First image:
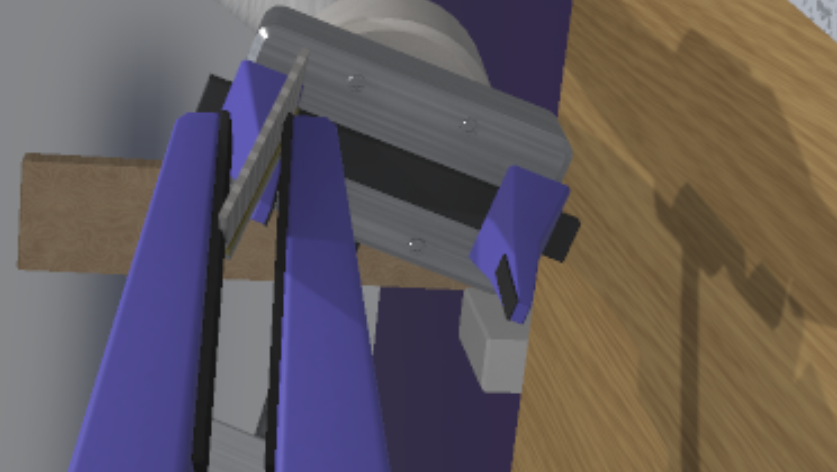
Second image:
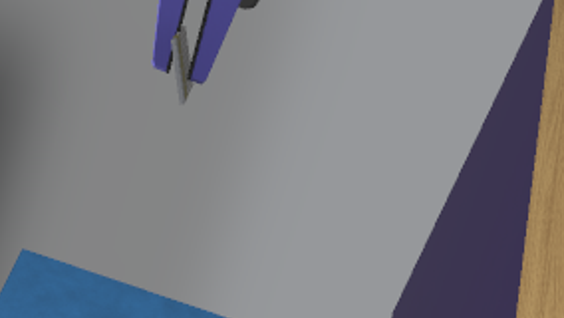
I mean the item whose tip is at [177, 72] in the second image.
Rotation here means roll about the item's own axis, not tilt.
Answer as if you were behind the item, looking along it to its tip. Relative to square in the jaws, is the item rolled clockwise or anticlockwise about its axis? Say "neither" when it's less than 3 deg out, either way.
clockwise
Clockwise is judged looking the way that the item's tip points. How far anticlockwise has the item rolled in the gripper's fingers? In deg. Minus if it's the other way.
-24
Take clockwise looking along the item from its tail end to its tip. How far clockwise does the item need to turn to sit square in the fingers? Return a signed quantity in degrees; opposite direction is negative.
-24
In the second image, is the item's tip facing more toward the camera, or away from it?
toward
